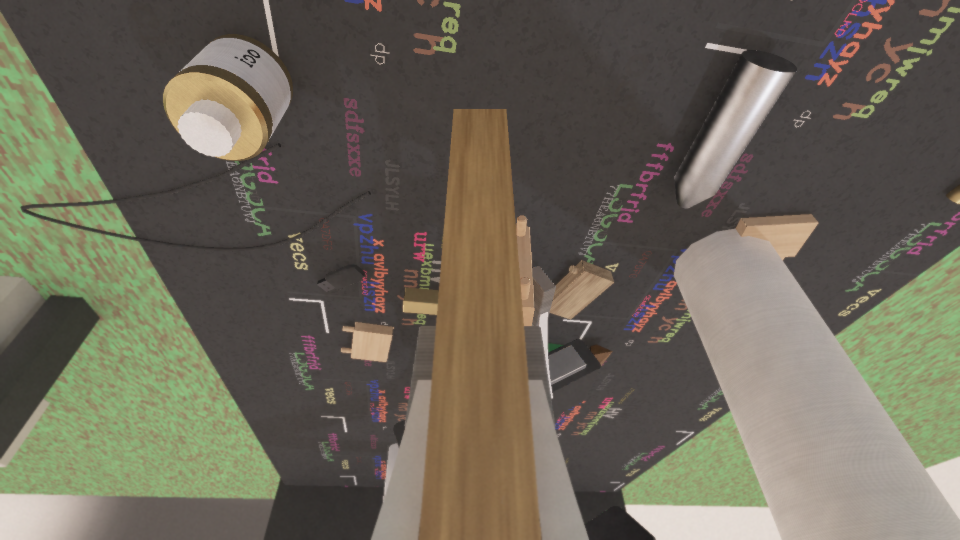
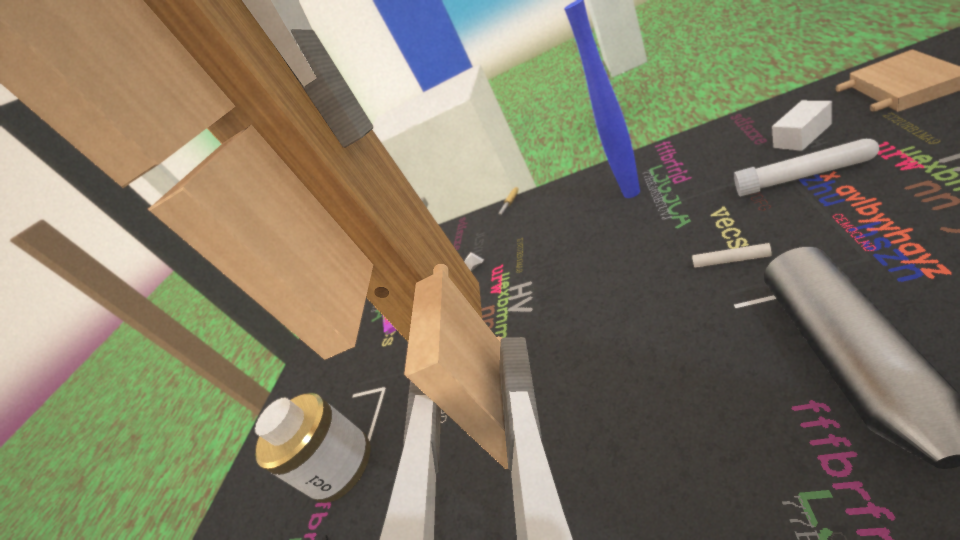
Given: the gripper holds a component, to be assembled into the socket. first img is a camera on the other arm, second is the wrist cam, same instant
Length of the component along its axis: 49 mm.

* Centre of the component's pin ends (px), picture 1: (523, 247)
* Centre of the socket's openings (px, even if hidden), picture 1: (470, 248)
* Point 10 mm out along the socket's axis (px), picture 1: (471, 262)
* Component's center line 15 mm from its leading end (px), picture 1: (520, 268)
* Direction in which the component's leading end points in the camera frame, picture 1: [0.01, -0.67, -0.74]
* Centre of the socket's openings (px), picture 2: (413, 327)
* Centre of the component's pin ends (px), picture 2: (471, 306)
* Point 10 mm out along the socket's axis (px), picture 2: (411, 347)
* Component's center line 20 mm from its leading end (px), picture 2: (473, 346)
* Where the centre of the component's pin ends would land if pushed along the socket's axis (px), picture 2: (471, 305)
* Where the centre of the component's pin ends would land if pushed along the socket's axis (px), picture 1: (523, 246)
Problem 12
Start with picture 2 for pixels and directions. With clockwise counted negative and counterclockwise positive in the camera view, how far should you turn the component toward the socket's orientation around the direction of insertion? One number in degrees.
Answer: -2°
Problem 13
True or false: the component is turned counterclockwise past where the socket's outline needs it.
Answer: True
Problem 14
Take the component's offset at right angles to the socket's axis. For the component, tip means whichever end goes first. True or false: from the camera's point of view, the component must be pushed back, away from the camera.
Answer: True
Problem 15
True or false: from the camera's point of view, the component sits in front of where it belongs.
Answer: True
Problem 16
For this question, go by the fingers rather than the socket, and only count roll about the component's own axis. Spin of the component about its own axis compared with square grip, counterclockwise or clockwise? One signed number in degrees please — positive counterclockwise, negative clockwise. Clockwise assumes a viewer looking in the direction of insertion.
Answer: 30
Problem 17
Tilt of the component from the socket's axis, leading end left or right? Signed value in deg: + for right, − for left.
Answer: 1
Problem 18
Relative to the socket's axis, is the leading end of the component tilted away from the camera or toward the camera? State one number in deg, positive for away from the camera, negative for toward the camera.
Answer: 1
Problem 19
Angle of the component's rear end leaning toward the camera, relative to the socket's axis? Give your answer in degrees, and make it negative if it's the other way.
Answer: 1
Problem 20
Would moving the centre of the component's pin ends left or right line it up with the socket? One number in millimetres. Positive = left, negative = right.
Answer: 21.7
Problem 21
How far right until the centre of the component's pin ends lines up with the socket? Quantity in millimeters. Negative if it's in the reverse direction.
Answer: -21.7
